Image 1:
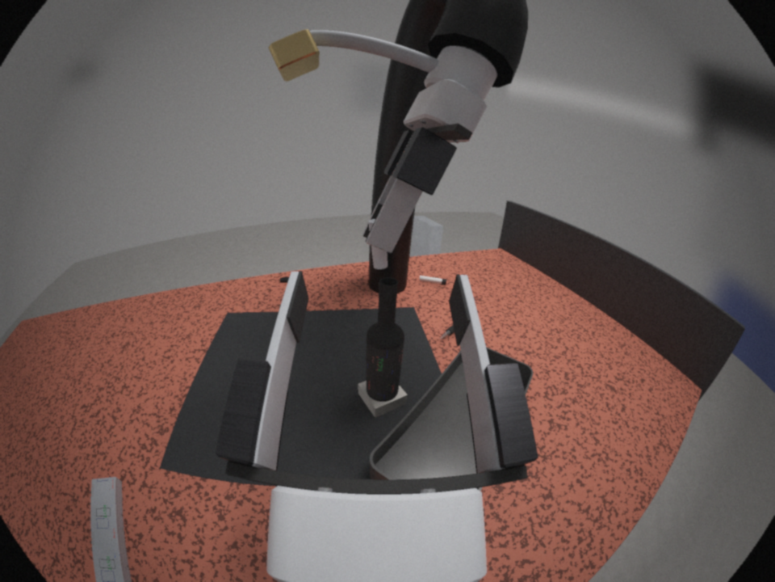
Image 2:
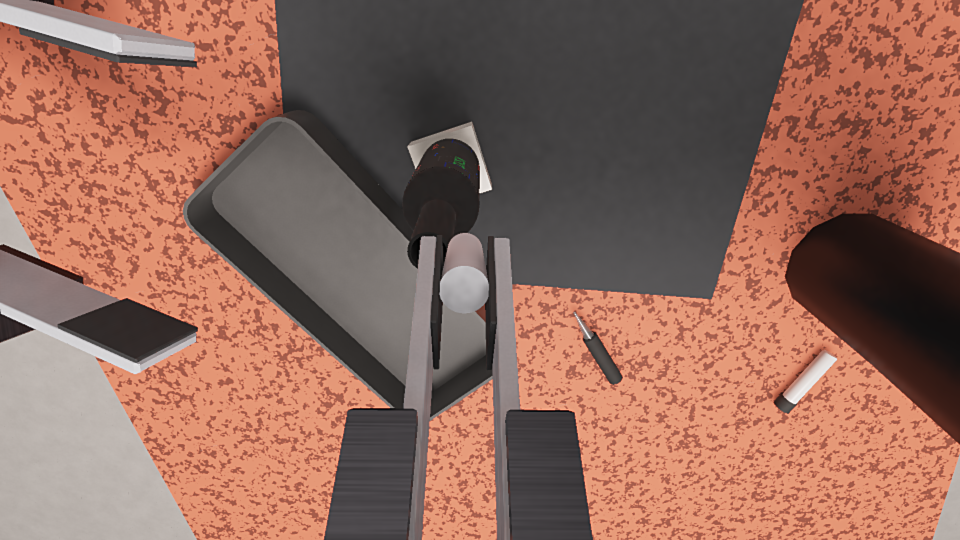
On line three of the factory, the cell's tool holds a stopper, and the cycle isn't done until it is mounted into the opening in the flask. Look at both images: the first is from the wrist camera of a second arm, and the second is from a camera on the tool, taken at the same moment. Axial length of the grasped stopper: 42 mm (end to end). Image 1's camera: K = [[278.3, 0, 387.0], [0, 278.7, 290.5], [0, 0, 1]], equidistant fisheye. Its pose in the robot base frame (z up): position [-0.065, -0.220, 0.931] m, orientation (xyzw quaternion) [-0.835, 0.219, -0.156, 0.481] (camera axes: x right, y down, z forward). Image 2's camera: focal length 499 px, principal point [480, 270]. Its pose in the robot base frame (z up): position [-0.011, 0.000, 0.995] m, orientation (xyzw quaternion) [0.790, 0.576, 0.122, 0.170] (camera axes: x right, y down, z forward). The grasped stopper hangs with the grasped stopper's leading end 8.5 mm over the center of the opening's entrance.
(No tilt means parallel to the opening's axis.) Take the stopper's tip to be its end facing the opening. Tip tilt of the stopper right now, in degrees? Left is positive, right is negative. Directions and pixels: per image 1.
-6.7°
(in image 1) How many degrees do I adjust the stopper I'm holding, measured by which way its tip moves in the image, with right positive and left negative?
-6.7°
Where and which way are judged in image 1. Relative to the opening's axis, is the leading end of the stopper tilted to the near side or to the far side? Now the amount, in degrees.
Far side, 0.1 degrees
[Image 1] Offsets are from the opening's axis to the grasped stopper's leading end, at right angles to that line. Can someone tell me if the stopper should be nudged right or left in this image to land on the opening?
It should be nudged right.
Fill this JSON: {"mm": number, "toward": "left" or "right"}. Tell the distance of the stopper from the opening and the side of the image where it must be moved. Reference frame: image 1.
{"mm": 8, "toward": "right"}
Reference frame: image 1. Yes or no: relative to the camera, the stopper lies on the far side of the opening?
Yes
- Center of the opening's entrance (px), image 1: [388, 281]
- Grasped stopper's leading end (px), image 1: [380, 266]
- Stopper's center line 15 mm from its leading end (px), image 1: [379, 250]
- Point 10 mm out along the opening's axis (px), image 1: [389, 271]
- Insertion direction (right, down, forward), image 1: [-0.05, 0.87, 0.49]
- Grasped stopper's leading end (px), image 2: [465, 249]
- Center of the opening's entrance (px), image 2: [428, 252]
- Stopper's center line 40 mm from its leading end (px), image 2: [464, 287]
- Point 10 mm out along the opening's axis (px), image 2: [426, 263]
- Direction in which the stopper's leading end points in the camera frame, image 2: [-0.02, -0.30, 0.95]
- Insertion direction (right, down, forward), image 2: [0.00, -0.41, 0.91]
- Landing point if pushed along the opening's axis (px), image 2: [465, 241]
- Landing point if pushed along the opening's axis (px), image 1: [380, 274]
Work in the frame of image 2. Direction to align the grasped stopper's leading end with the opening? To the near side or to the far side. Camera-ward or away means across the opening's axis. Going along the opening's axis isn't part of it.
Far side
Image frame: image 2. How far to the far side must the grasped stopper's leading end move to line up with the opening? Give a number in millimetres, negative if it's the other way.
+7
